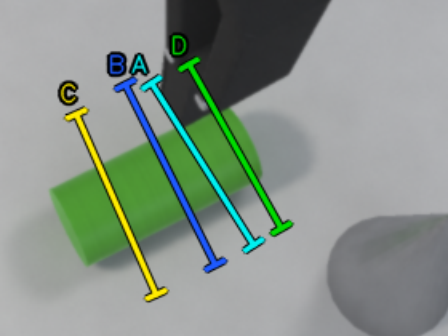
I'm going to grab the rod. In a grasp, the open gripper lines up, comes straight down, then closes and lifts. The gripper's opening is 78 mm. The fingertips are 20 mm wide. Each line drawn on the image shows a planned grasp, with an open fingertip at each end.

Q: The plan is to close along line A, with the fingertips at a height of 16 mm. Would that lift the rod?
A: Yes
